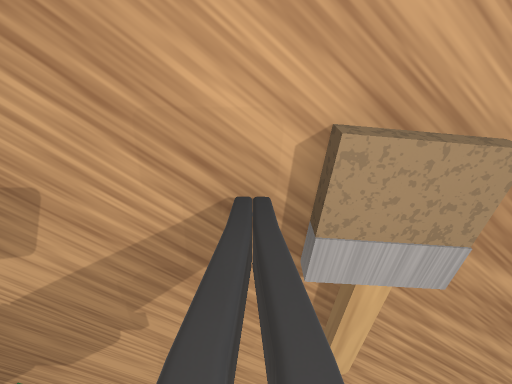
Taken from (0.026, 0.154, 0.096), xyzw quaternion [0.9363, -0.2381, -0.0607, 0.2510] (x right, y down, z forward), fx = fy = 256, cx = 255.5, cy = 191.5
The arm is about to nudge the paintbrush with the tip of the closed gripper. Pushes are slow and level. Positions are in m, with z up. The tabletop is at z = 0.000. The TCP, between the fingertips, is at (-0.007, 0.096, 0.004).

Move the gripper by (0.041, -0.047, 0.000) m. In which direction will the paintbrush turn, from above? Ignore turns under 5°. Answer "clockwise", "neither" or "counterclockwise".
neither

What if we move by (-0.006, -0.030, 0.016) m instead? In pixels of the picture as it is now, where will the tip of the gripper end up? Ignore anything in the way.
(271, 294)

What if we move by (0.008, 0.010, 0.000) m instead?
(256, 193)

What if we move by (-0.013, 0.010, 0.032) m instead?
(201, 269)

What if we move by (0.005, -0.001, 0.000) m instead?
(263, 216)
